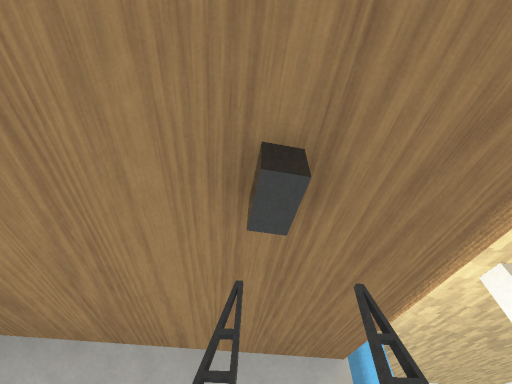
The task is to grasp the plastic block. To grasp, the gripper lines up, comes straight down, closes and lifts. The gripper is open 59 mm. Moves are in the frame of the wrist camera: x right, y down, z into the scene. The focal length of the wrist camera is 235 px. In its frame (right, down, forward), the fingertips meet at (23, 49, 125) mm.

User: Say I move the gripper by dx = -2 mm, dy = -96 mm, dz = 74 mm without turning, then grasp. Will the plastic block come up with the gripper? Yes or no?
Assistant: No

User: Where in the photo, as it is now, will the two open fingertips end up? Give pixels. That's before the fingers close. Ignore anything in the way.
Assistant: (245, 136) and (315, 136)

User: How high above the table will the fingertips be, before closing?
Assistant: 9 mm
